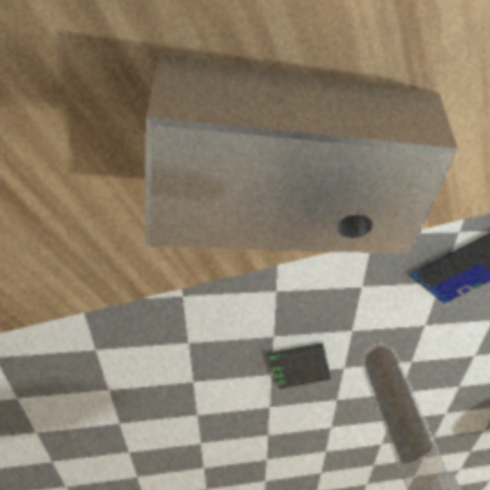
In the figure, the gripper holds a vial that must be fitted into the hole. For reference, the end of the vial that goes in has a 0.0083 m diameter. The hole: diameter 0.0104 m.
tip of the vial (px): [373, 346]
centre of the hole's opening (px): [354, 226]
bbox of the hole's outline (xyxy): [336, 214, 372, 238]
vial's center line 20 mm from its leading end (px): [407, 430]
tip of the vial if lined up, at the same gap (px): [373, 364]
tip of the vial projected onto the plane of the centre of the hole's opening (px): [354, 206]

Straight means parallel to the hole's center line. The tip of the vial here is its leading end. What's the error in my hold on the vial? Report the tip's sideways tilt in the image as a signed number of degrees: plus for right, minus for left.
-13°

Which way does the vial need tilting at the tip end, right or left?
Right

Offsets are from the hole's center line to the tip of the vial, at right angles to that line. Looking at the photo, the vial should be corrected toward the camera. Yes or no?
No
